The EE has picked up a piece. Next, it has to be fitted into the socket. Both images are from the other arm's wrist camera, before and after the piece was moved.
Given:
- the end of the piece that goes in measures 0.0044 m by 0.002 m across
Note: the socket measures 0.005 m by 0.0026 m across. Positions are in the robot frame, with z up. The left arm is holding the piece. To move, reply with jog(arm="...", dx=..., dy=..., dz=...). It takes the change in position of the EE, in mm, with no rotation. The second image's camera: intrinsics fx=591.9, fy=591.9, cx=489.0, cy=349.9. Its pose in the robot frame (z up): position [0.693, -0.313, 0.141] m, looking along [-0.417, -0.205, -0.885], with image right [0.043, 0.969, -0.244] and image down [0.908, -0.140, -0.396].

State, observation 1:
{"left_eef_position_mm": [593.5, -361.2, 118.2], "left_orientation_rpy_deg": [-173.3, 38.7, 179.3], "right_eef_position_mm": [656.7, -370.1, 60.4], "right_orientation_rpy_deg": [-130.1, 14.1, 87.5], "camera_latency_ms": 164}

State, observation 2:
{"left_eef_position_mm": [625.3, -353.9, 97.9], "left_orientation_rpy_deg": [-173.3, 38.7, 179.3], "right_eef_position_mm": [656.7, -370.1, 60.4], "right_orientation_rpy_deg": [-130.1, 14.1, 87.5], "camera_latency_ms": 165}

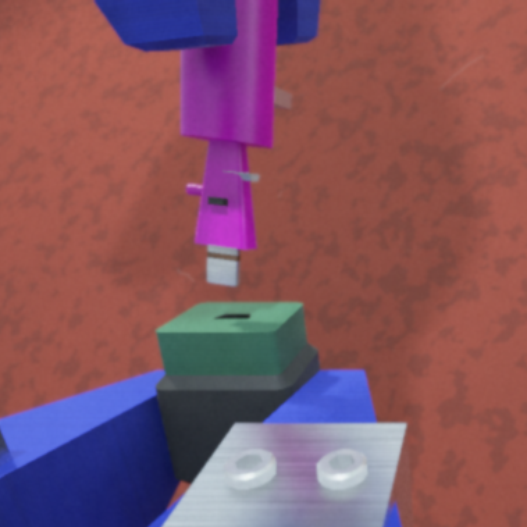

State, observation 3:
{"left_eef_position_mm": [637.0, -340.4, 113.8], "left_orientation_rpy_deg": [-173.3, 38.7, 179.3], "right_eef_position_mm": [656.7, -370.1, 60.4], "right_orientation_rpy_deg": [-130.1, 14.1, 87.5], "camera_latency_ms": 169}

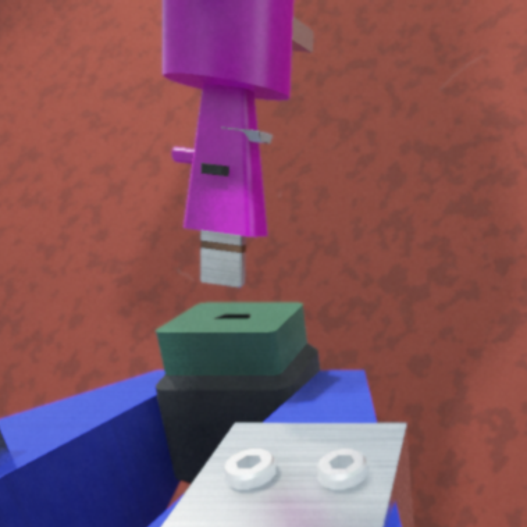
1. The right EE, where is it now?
[656.7, -370.1, 60.4]
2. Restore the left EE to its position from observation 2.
jog(arm="left", dx=-11.7, dy=-13.5, dz=-15.9)
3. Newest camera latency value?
169 ms
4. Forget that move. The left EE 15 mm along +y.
jog(arm="left", dx=0.0, dy=15.0, dz=0.0)
